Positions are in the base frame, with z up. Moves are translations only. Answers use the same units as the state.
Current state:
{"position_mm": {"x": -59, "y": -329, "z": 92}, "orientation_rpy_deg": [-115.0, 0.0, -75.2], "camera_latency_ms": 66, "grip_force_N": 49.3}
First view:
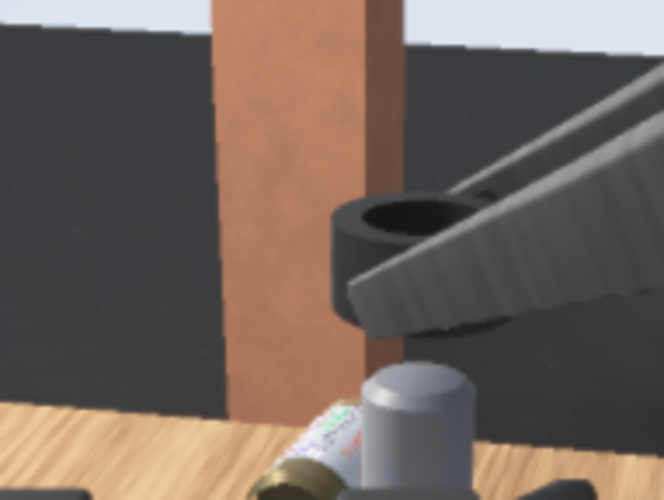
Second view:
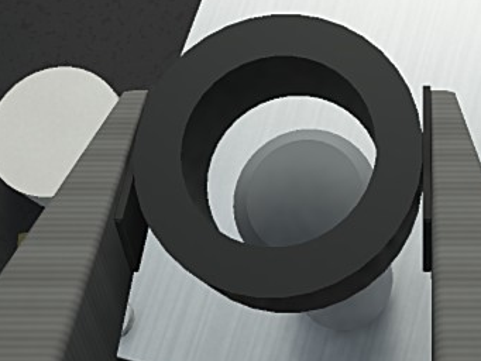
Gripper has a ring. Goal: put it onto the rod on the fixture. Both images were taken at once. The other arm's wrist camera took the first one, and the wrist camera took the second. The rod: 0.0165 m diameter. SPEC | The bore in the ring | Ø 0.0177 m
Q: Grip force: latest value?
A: 49.3 N

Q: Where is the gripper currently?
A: {"x": -59, "y": -329, "z": 92}

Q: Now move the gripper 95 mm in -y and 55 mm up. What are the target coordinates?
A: {"x": -59, "y": -424, "z": 147}
